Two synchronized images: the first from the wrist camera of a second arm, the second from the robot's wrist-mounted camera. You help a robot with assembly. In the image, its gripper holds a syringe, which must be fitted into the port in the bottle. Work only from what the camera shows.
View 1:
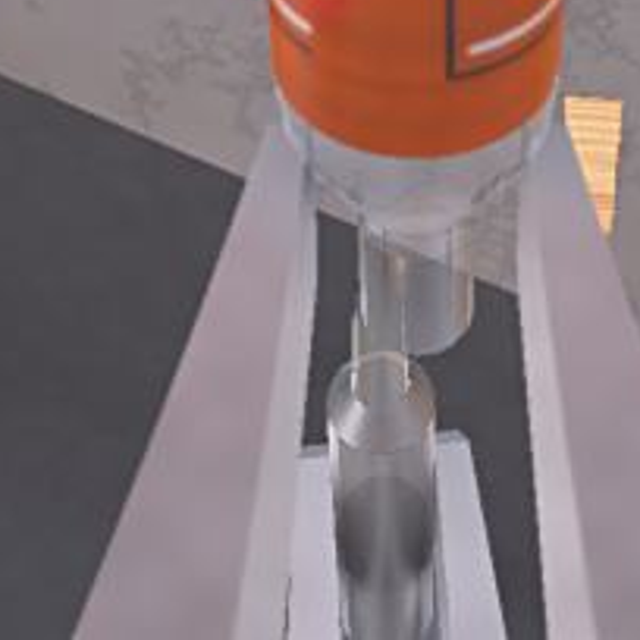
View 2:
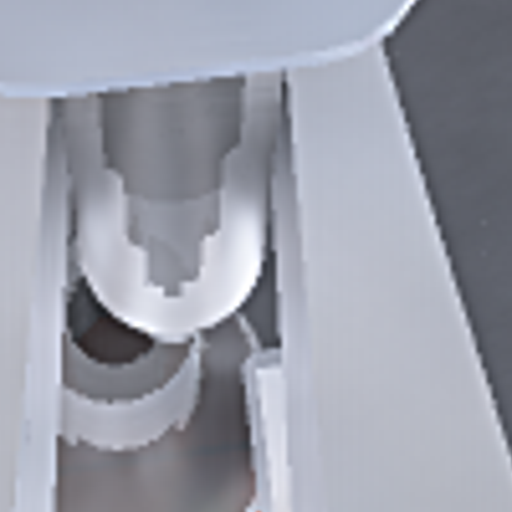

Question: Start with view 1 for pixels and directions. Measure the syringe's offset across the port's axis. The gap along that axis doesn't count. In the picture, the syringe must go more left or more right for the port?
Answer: More right
